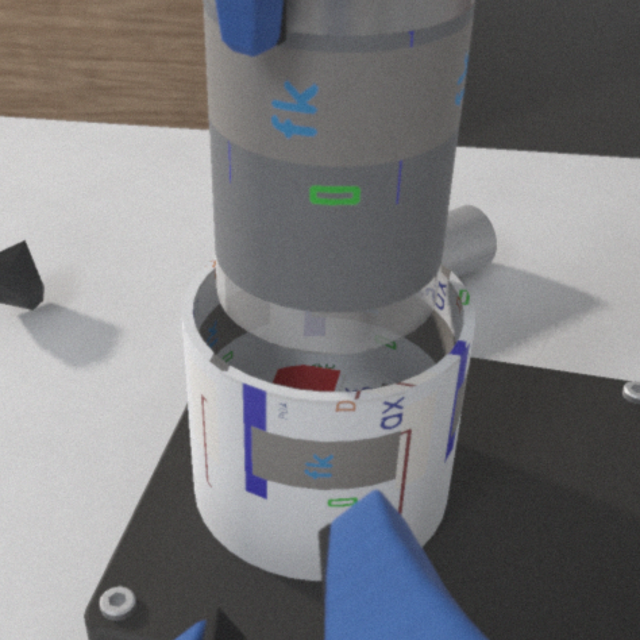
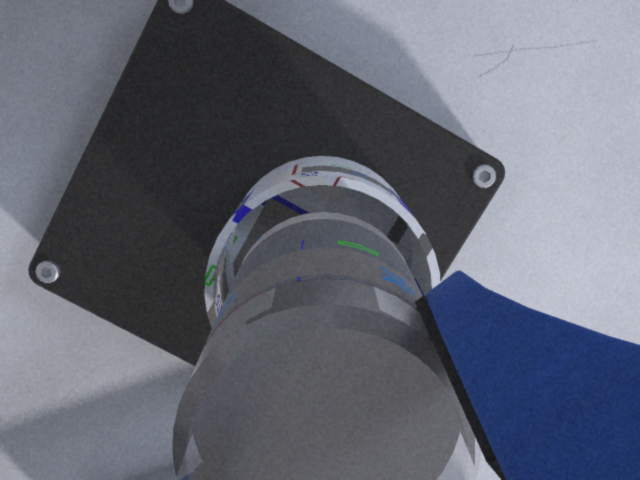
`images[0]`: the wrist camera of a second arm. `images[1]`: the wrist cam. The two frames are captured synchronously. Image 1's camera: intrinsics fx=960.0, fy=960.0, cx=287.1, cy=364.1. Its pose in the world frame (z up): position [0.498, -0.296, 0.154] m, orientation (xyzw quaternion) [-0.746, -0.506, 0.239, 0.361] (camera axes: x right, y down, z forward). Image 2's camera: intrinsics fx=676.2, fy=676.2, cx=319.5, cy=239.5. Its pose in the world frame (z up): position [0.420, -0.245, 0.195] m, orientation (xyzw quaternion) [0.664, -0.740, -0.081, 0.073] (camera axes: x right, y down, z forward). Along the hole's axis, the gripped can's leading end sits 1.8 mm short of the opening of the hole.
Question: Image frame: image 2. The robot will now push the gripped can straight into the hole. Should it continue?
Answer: Yes. It's lined up and straight, so slide it straight in.
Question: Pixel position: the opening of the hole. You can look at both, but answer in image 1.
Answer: x=328, y=304
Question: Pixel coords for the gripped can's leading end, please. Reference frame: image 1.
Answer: x=326, y=295
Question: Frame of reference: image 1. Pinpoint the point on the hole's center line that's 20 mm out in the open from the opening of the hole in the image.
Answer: x=332, y=197
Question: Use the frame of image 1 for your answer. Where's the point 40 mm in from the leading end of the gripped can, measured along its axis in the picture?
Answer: x=336, y=56
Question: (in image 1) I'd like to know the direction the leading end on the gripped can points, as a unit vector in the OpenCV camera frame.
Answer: [-0.01, 0.78, 0.62]
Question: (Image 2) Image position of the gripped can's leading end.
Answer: x=323, y=297
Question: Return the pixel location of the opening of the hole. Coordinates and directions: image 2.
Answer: x=322, y=293
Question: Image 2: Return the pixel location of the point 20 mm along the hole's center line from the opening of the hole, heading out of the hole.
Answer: x=323, y=327
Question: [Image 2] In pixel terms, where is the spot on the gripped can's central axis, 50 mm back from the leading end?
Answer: x=326, y=413
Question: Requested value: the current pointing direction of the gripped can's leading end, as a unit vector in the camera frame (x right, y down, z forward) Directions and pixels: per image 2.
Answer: [0.00, -0.22, 0.98]
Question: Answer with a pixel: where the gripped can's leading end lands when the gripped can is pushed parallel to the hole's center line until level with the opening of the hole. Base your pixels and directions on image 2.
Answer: x=323, y=295
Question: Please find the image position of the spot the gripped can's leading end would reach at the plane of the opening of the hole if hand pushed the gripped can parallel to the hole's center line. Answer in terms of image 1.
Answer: x=326, y=304
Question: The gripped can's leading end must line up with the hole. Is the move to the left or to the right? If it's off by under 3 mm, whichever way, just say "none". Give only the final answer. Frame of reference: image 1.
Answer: none
